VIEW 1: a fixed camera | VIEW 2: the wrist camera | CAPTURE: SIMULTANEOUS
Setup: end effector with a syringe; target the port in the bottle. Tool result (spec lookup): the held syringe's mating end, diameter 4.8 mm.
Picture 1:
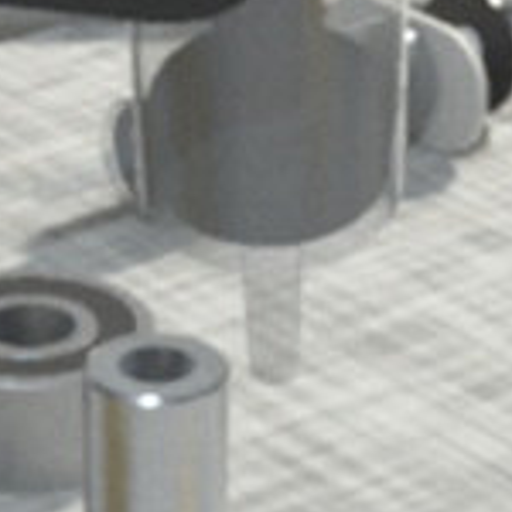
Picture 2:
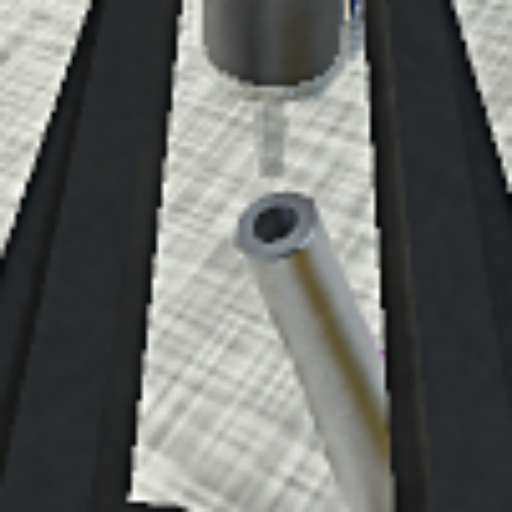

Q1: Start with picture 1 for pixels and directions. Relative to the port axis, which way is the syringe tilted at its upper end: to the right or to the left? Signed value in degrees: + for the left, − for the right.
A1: 2
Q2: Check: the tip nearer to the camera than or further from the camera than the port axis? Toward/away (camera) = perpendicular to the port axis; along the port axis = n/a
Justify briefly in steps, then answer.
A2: Picture 1: tip at (274, 367), port at (156, 364)
Picture 2: tip at (268, 168), port at (275, 223)
Let g be the gap along the axis, d the offset away from picture 1's camera, and s the offset to the right in picture 1
s ≈ 9.1 mm
In picture 1 it looks -0.2 mm out along the axis: 0.88 g + 0.47 d - 0.01 s = -0.2
In picture 2 it looks 2.3 mm across the axis (right is positive): -1.0 d + 0.09 s = 2.3
Solving: g = 0.7 mm, d = -1.5 mm
=> Nearer
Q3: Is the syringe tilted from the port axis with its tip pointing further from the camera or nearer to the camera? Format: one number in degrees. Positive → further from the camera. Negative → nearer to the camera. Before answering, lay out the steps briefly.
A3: If it were straight, the syringe would be seen about 62° from end-on
It's seen about 43° from end-on
Its upper end leans 62 - 43 = 19° nearer to the camera, so its tip points further from the camera
=> 19
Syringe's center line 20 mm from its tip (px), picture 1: (270, 176)
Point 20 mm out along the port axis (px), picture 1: (157, 124)
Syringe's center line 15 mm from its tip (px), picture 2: (270, 81)
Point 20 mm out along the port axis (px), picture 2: (225, 113)
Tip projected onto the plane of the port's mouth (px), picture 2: (270, 172)
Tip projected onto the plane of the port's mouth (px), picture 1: (273, 375)
